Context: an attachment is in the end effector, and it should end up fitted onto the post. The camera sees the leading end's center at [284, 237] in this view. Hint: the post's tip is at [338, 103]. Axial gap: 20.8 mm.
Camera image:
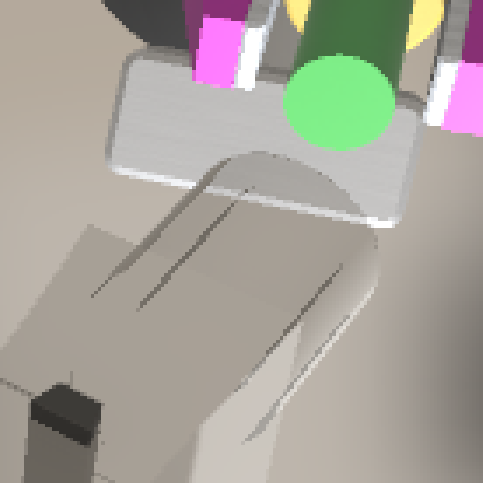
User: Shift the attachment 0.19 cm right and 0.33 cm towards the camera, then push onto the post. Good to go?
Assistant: No. Swing the attachment's rear end 18 degrees right and 9 degrees towards the camera, pivoting on its leading end. Then make that move, and slide it straight on.
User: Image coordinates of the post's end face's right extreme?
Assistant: [393, 113]
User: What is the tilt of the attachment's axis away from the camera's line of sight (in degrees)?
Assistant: 44 degrees
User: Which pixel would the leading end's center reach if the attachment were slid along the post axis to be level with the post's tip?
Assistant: [312, 128]
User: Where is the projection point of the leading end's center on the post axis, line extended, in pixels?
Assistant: [313, 211]
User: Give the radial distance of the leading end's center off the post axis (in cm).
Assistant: 0.38 cm
